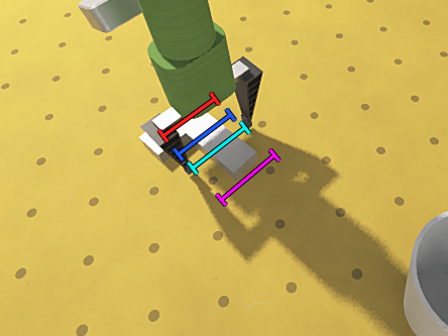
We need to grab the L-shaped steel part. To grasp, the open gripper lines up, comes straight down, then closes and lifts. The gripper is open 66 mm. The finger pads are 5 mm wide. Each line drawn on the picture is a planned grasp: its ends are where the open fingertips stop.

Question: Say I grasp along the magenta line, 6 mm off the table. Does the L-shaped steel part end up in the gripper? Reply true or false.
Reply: false
